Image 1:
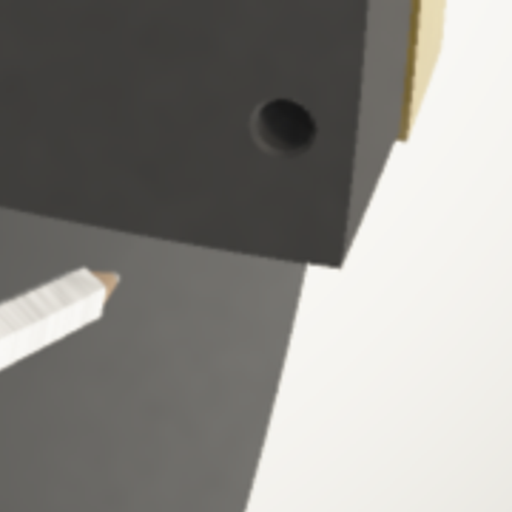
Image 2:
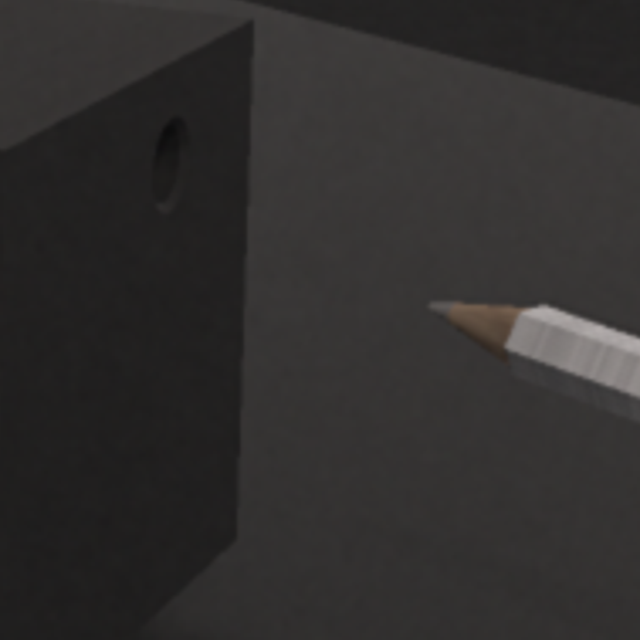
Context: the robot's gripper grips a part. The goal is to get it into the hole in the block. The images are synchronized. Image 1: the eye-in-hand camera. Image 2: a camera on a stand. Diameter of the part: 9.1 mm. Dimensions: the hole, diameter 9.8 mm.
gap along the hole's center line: 28.8 mm
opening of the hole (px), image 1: (282, 127)
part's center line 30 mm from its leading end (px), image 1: (36, 317)
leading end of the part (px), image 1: (117, 276)
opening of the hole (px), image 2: (171, 164)
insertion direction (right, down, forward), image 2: [-0.93, -0.10, 0.35]
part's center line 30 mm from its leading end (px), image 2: (629, 376)
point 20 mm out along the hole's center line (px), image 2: (328, 185)
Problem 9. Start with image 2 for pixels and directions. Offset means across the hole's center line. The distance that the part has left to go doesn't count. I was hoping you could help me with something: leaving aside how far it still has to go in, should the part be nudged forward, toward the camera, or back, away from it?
forward
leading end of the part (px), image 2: (431, 305)
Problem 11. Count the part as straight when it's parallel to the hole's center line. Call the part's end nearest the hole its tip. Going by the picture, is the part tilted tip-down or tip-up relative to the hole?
tip-up
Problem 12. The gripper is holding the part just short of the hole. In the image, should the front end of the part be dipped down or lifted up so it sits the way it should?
down
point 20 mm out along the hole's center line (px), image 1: (247, 190)
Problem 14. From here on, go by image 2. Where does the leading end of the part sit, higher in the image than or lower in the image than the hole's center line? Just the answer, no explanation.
lower
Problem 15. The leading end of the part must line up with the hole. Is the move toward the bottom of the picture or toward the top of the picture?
up
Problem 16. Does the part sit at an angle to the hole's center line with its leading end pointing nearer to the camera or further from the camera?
further
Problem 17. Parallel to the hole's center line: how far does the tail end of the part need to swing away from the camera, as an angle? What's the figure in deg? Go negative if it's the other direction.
+20
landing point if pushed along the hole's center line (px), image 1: (179, 185)
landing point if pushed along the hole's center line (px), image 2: (211, 274)
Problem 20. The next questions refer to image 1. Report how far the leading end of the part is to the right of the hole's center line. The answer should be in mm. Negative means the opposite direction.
-10.2
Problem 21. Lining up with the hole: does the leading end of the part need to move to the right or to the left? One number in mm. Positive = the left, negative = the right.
-10.2
